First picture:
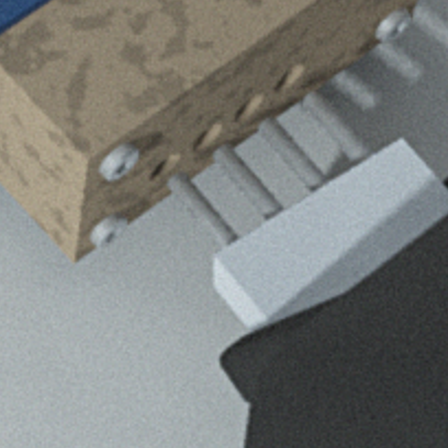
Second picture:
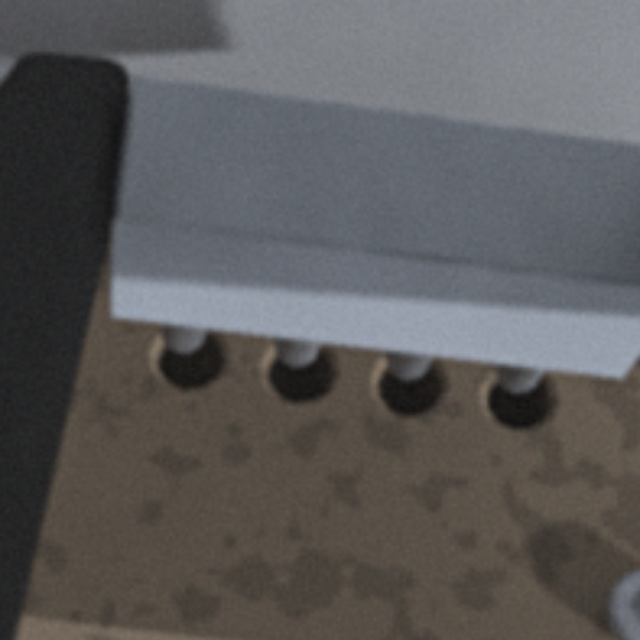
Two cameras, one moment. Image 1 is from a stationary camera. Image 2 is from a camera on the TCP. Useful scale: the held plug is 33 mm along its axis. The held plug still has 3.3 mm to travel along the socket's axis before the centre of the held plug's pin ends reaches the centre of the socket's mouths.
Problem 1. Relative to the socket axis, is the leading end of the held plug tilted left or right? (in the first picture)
Right
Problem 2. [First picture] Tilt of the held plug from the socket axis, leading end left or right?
Right
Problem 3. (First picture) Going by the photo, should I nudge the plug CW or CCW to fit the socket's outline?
Nudge it 2° CW.
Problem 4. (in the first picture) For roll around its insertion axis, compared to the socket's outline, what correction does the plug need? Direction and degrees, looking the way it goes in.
Clockwise 2°
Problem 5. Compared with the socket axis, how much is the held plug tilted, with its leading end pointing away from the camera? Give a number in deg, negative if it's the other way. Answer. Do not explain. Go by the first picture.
9
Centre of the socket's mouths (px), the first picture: [227, 122]
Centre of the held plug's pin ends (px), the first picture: [244, 138]
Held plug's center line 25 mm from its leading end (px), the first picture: [348, 258]
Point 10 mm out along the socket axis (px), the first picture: [273, 170]
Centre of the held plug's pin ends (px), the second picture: [352, 351]
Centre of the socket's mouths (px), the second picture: [355, 376]
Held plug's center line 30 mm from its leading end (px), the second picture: [406, 203]
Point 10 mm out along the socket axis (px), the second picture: [358, 316]
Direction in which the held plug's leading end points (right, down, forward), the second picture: [-0.19, 0.30, 0.93]
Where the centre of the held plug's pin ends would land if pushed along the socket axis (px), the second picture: [351, 370]
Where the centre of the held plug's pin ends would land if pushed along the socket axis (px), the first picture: [229, 122]
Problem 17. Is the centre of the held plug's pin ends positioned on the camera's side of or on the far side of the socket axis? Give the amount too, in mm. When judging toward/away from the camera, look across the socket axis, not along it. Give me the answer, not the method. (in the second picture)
0 mm
